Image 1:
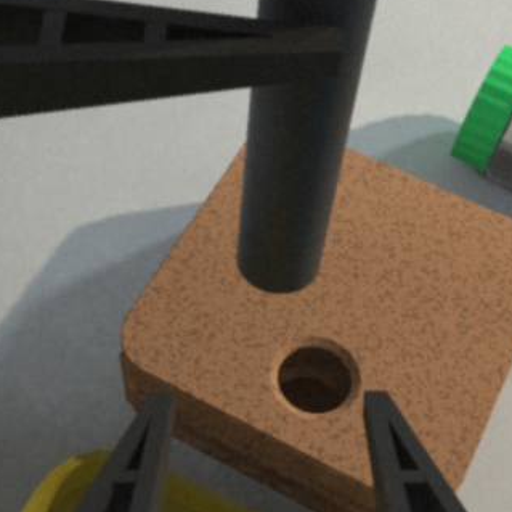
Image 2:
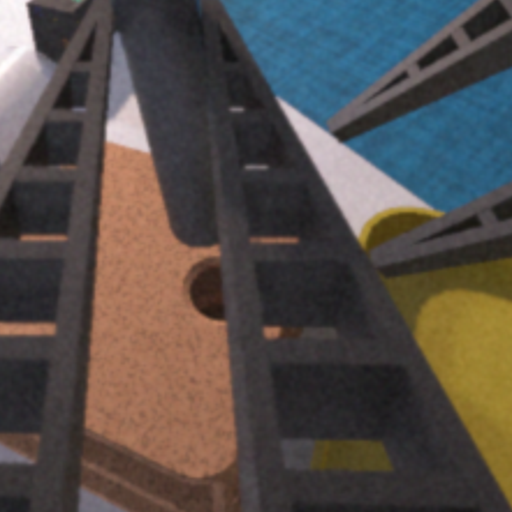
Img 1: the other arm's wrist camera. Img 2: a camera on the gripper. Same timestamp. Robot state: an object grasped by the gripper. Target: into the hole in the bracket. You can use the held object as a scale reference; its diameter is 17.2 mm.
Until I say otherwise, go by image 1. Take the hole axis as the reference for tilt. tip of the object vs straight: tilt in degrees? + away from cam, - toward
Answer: -6°
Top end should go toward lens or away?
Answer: toward
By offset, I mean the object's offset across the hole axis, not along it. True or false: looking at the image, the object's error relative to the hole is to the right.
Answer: False
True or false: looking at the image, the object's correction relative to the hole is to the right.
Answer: True
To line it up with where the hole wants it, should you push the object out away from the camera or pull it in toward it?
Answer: Pull in
